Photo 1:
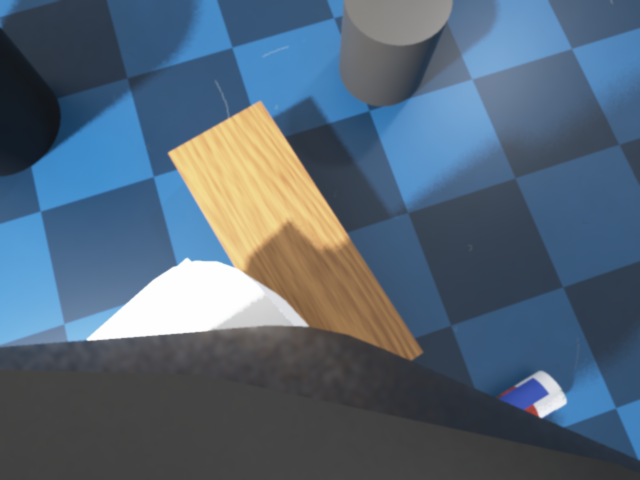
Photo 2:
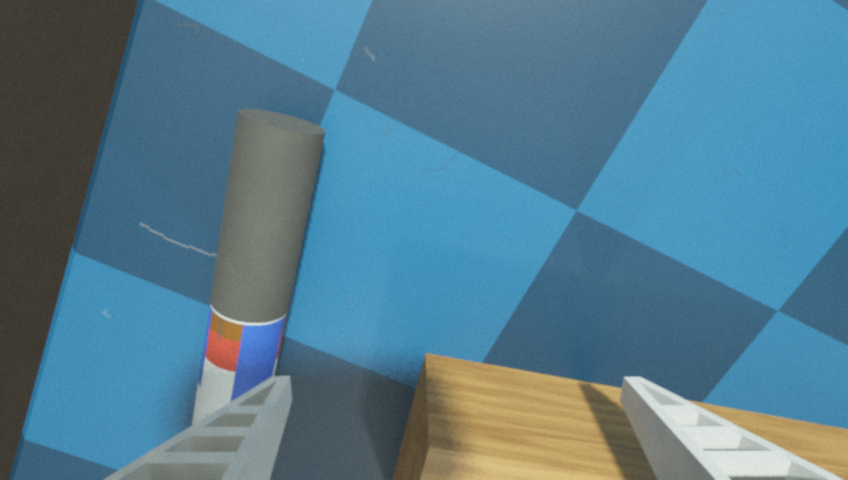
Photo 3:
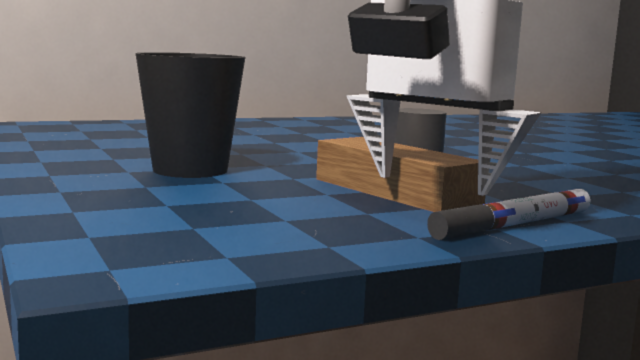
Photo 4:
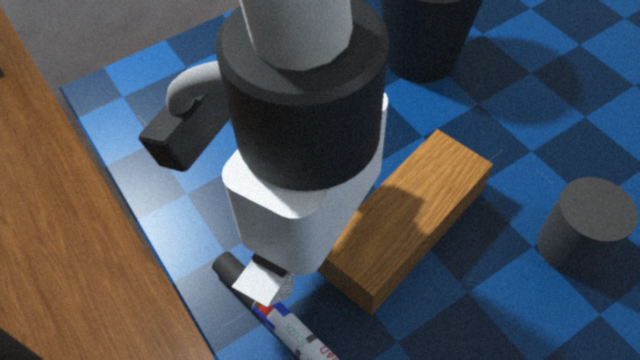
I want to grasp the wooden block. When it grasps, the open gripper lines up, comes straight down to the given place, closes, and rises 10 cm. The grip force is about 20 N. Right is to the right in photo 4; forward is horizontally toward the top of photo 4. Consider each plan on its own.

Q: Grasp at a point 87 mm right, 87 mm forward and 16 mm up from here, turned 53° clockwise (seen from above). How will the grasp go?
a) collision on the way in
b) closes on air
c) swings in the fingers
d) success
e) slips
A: b

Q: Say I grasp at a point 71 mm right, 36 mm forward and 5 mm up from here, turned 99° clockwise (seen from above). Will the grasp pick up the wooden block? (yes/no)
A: yes

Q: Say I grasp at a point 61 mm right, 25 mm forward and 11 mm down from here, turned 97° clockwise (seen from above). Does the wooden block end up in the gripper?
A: Yes.

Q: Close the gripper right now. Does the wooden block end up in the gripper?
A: No.

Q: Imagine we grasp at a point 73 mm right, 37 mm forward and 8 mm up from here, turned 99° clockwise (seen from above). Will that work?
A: Yes.

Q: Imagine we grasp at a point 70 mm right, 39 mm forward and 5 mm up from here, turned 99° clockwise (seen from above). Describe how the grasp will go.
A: It's held firmly, and lifts cleanly.

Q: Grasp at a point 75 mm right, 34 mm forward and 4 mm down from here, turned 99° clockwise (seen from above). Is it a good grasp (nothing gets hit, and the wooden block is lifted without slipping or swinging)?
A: Yes.

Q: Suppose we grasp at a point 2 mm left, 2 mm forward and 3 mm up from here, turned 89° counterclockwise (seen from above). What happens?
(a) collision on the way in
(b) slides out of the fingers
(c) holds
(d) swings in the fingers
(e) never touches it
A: a

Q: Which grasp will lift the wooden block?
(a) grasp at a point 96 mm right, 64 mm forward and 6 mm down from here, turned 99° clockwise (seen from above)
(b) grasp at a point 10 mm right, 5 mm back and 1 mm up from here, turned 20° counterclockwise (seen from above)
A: (a)
